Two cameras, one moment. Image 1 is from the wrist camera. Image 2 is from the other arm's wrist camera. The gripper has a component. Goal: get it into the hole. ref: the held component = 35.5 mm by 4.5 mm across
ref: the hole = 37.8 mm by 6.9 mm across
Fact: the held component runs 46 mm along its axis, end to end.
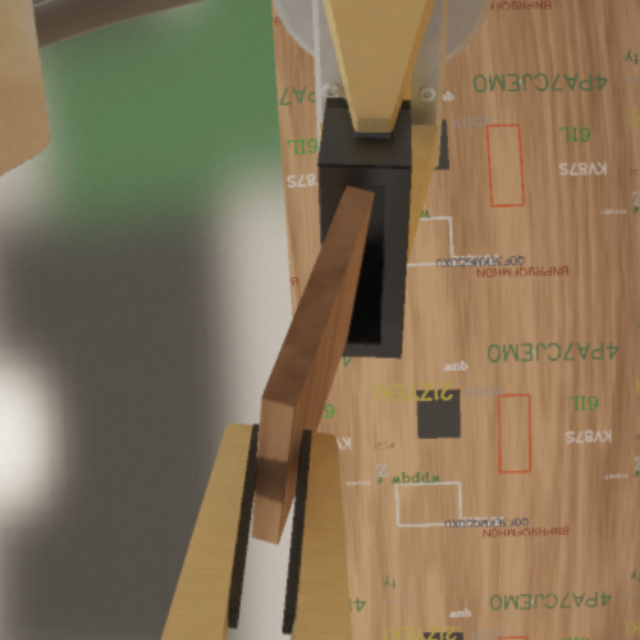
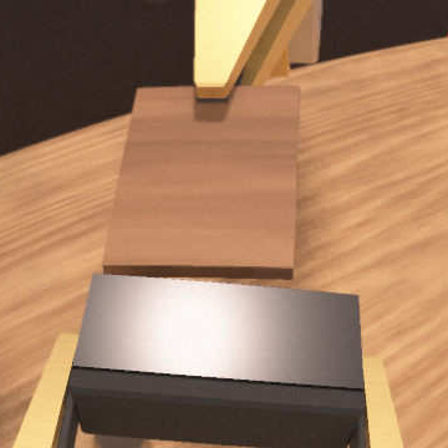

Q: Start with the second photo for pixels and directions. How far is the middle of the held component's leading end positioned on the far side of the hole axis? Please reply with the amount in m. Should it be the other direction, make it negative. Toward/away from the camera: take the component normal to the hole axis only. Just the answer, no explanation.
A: -0.003

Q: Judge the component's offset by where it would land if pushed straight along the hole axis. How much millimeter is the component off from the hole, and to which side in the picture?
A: 6 mm to the left

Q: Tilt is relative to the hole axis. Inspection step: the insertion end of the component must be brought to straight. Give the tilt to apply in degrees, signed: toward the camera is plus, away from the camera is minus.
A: 10°

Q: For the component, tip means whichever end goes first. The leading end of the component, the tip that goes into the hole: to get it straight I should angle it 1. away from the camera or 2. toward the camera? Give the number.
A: 2

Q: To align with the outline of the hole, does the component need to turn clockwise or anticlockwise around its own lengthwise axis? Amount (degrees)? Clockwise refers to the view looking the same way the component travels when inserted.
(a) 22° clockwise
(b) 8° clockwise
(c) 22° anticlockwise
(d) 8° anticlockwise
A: d

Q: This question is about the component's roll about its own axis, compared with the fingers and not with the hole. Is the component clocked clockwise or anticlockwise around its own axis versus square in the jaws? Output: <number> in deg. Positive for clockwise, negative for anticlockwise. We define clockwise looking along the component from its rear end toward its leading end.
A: 0
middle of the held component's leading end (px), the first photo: (347, 268)
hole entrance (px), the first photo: (363, 271)
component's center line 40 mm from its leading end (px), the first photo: (282, 448)
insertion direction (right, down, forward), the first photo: [0.08, -0.79, 0.60]
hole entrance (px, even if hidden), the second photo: (223, 308)
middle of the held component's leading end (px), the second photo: (196, 272)
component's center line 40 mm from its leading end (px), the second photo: (215, 111)
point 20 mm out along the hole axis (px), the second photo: (230, 228)
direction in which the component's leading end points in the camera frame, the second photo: [-0.06, 0.93, -0.37]
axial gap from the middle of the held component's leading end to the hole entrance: 0.006 m
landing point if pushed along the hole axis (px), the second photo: (193, 296)
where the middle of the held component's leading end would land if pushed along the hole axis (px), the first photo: (348, 248)

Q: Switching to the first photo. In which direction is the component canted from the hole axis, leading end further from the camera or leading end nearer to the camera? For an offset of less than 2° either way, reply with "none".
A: none

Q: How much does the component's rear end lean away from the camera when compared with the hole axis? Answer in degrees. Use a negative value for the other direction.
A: 1
